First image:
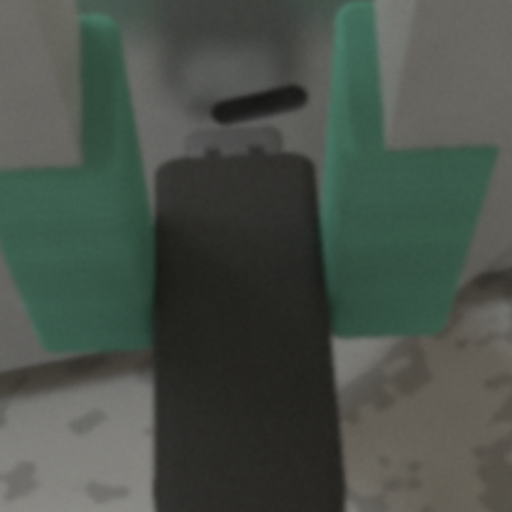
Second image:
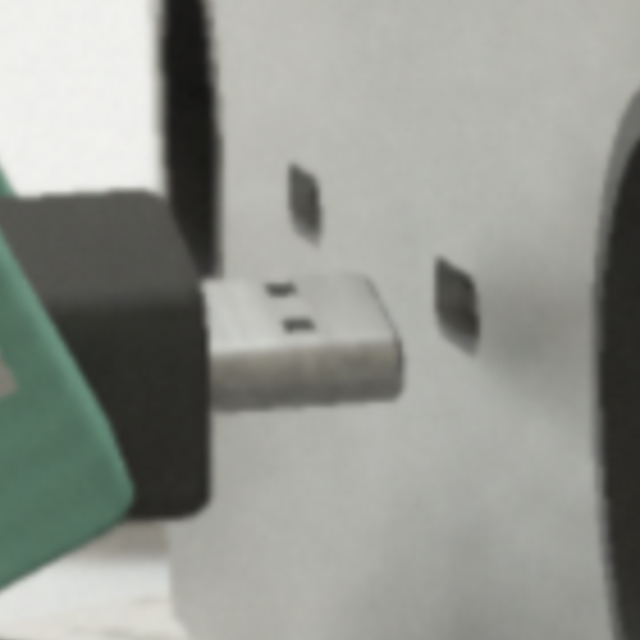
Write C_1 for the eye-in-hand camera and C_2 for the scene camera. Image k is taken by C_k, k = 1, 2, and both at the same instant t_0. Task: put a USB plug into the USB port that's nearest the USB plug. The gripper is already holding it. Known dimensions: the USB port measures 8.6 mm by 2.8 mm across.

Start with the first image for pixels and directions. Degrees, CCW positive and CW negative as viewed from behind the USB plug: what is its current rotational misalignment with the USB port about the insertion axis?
-13°
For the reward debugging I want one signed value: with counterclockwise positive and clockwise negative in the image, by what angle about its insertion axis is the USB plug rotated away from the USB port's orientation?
-13°
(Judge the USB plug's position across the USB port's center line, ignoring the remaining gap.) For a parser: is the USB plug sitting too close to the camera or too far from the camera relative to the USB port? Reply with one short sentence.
It is too far from the camera.
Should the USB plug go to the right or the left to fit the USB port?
It should go to the right.
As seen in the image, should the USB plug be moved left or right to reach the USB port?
Right
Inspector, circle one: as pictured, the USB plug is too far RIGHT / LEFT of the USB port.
Left
